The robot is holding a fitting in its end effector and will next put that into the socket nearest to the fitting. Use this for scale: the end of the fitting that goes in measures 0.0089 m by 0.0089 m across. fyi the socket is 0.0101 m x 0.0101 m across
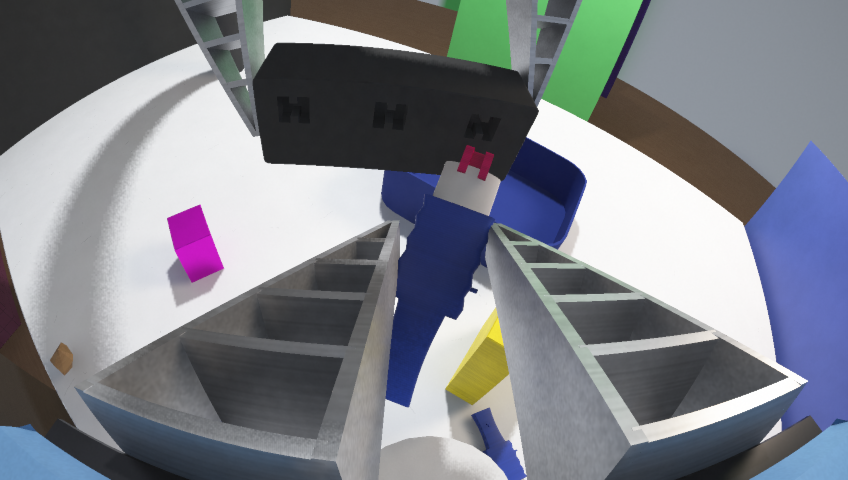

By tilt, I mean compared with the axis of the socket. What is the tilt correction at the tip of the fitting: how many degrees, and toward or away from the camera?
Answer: 15° away from the camera
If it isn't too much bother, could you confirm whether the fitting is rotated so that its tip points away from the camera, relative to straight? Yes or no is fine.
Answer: No
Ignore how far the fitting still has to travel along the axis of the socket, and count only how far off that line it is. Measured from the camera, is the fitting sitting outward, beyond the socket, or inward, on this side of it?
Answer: Outward
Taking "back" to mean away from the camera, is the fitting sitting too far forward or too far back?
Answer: too far back
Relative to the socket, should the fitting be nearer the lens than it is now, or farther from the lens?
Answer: Nearer
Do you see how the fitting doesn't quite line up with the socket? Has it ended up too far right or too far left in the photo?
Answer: It's ended up too far left.
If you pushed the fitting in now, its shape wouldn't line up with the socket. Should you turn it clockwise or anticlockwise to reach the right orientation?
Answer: Turn it clockwise.
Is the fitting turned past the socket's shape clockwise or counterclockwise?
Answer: counterclockwise
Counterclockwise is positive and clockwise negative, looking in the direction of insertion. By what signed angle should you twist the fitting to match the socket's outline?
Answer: -10°
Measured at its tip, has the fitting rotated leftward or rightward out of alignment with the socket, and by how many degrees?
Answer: Rightward, 31°
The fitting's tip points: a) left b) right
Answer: b
